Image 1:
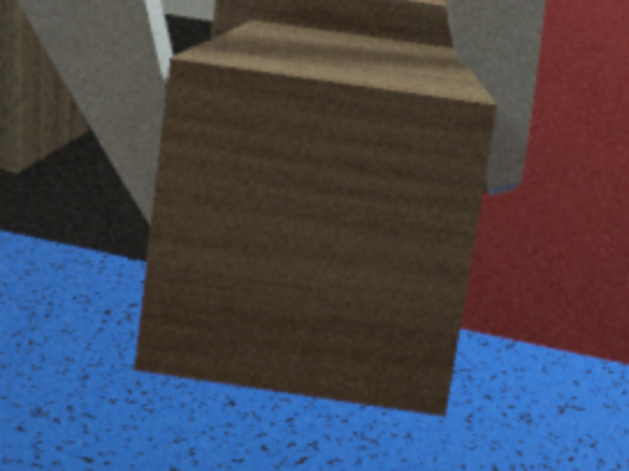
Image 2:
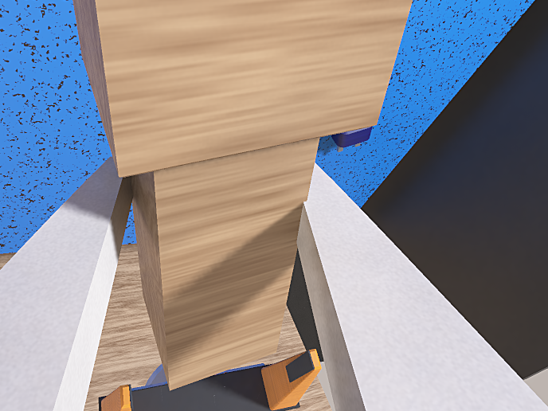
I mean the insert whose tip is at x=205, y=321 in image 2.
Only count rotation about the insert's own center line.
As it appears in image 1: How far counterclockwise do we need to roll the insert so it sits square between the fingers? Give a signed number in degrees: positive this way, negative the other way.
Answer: 20
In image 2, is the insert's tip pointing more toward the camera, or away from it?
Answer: Away
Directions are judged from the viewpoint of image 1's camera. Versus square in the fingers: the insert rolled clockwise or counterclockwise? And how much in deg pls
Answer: Clockwise, 20 degrees
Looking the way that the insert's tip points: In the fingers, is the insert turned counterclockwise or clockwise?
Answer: Counterclockwise
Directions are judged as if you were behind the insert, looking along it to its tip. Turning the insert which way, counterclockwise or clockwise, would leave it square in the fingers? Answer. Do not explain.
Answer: Clockwise
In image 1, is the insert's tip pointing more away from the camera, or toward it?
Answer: Toward
